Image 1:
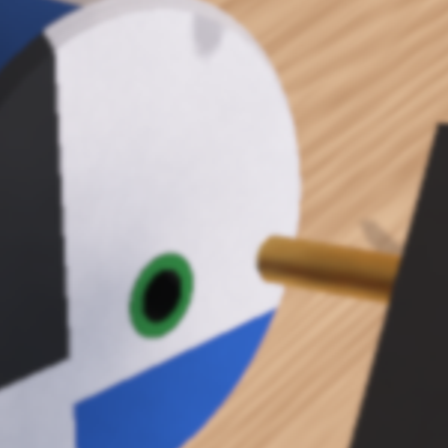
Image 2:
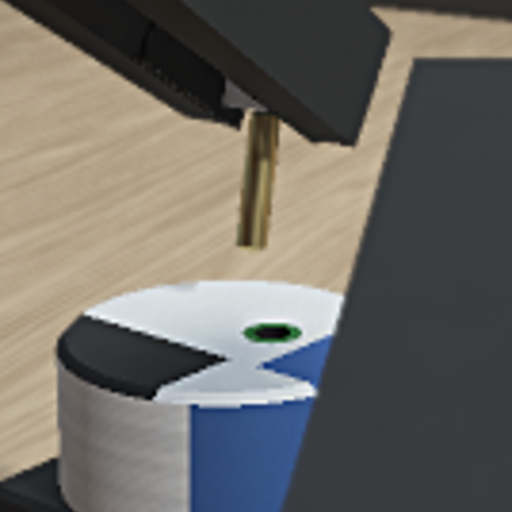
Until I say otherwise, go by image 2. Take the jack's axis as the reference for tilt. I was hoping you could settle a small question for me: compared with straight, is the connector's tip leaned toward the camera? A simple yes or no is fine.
Yes
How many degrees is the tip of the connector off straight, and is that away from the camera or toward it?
11°, toward the camera
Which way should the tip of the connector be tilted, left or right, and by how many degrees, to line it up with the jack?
Right, 6 degrees
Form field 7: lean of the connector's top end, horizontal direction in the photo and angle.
Right, 6°
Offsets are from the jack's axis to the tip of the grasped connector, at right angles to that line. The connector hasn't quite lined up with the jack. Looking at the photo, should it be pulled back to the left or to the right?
It should be pulled back to the right.
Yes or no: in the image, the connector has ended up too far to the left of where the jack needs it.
Yes
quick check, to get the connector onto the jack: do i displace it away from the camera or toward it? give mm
toward the camera, 5.2 mm
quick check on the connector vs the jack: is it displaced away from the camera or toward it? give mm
away from the camera, 5.2 mm
